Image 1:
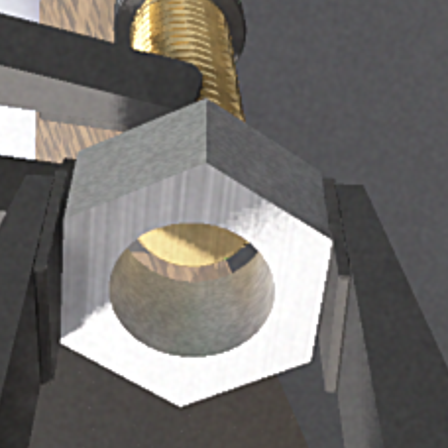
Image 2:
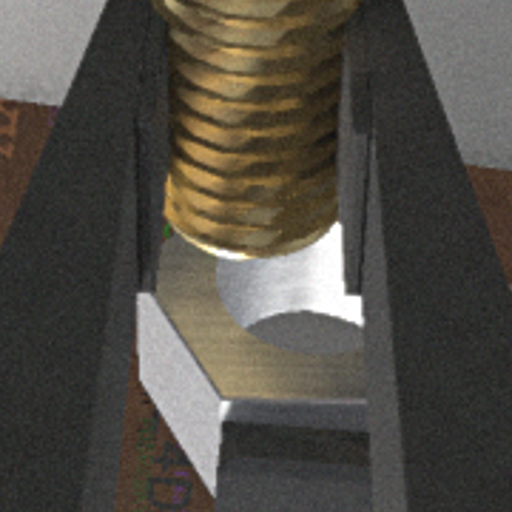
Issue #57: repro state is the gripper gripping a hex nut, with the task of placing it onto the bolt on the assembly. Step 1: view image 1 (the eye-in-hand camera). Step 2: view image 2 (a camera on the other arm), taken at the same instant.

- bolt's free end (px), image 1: [195, 215]
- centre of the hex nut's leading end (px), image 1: [194, 219]
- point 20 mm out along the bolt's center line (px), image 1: [201, 294]
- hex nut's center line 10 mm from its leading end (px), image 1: [193, 261]
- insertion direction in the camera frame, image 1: [-0.06, -0.54, 0.84]
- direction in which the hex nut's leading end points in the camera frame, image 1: [0.00, -0.54, 0.84]
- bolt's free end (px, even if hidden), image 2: [253, 187]
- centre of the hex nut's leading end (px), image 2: [315, 276]
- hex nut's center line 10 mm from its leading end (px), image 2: [311, 340]
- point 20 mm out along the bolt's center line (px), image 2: [250, 313]
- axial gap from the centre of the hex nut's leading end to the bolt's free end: 12.0 mm
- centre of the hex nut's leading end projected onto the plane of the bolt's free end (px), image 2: [320, 198]
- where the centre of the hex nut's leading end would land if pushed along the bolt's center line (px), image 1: [190, 175]

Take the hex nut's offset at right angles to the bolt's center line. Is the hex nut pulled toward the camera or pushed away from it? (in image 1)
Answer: pulled

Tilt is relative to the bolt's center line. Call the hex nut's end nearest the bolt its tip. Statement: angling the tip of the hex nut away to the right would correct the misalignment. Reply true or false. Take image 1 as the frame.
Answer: false

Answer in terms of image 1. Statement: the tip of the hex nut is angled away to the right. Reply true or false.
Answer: true

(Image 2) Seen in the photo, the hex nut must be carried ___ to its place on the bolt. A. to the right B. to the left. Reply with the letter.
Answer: B

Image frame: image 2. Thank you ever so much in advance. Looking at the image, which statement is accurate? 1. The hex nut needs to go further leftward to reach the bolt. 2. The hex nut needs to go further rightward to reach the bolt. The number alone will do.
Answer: 1
